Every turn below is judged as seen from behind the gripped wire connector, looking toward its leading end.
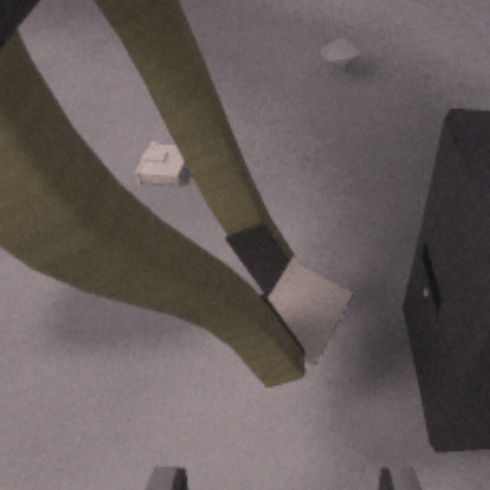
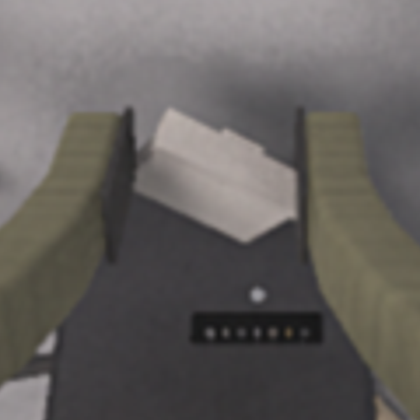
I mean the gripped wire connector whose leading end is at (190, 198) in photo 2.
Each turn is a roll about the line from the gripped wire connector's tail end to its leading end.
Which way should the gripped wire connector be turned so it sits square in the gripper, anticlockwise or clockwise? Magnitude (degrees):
Anticlockwise, 18°
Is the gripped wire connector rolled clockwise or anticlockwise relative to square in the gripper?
Clockwise
